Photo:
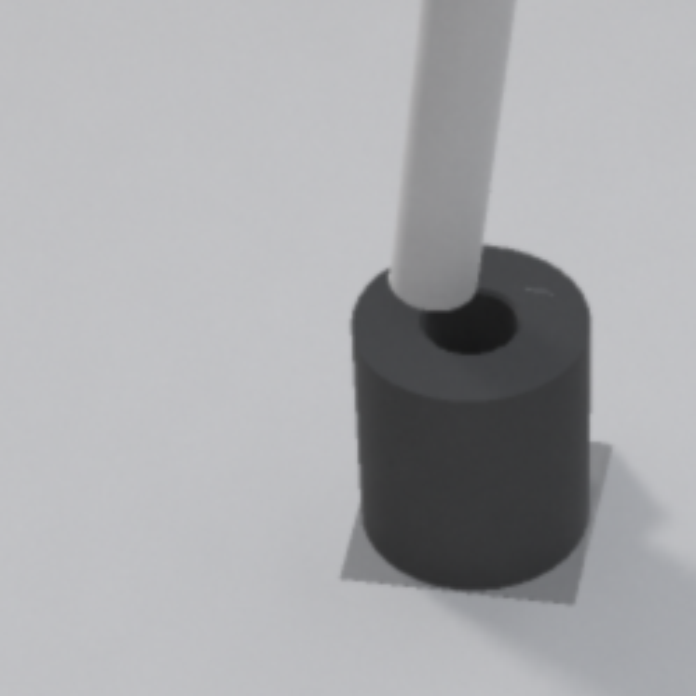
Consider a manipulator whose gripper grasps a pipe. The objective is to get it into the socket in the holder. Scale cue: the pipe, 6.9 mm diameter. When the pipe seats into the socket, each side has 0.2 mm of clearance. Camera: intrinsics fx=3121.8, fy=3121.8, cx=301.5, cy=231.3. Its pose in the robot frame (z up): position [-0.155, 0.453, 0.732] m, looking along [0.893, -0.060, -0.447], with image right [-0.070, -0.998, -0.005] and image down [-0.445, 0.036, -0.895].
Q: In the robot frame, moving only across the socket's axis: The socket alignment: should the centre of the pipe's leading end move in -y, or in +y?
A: -y
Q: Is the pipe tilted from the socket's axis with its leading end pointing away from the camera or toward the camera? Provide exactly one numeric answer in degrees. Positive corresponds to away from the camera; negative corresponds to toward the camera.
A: 3.4
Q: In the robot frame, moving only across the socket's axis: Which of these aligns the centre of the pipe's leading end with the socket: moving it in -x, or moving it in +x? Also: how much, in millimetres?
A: 2.4 mm -x
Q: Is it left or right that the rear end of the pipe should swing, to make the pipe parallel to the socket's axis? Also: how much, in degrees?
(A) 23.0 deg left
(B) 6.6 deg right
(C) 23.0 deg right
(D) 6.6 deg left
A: D
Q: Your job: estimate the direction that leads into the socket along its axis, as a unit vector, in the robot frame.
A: [0.21, -0.06, -0.98]
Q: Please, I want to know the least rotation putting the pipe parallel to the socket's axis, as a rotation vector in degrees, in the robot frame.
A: [-6, 4, -2]
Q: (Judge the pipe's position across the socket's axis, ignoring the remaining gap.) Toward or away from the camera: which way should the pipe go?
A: Toward the camera
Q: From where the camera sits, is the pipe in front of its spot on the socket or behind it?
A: behind
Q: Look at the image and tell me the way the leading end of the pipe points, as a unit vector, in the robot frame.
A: [0.28, 0.05, -0.96]
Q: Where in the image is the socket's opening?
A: [470, 320]
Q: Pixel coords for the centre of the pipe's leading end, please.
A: [432, 280]
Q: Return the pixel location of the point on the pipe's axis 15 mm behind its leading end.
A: [451, 134]
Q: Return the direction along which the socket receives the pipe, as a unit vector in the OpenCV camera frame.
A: [0.05, 0.78, 0.63]
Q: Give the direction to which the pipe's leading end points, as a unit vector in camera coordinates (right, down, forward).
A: [-0.06, 0.73, 0.68]
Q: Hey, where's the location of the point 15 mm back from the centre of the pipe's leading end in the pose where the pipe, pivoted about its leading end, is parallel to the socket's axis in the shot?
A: [427, 126]
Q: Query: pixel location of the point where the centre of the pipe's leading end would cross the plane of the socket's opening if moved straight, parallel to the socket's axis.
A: [433, 303]
